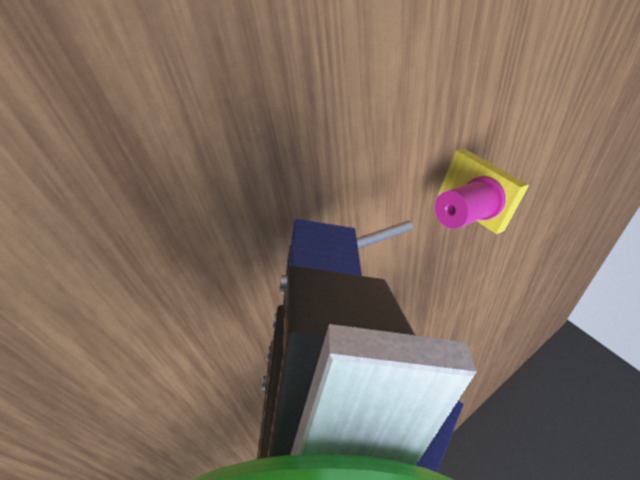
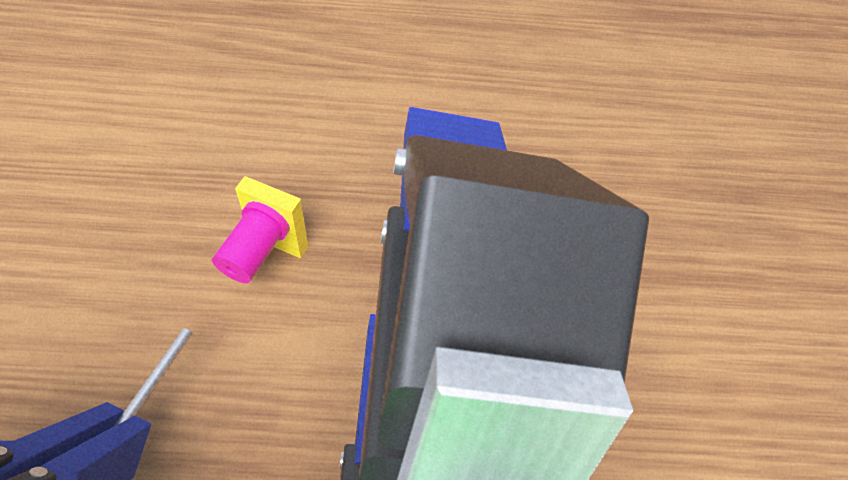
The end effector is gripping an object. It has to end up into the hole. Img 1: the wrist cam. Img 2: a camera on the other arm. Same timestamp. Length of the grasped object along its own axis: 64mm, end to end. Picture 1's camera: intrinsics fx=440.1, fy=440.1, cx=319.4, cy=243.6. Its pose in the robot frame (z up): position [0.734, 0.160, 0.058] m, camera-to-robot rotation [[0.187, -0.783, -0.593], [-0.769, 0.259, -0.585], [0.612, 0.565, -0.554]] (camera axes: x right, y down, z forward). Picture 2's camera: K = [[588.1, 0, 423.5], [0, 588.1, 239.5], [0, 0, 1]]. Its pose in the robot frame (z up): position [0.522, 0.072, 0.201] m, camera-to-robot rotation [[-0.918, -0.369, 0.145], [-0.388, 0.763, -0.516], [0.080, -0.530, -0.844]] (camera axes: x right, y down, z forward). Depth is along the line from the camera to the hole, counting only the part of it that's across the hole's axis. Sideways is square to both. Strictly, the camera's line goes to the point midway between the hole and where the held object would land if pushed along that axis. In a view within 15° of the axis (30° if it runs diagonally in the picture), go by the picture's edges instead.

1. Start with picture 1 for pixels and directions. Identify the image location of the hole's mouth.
(450, 210)

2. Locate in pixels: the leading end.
(408, 225)

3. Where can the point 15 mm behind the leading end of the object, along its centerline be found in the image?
(385, 233)

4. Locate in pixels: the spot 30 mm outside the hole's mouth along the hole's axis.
(410, 224)

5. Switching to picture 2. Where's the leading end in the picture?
(187, 331)

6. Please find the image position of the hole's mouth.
(231, 270)

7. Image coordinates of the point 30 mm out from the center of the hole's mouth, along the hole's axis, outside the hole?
(190, 328)

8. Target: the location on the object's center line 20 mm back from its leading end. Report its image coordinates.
(157, 374)

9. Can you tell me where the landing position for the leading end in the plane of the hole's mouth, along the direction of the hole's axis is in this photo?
(230, 270)

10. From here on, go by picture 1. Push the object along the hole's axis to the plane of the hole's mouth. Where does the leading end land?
(451, 210)
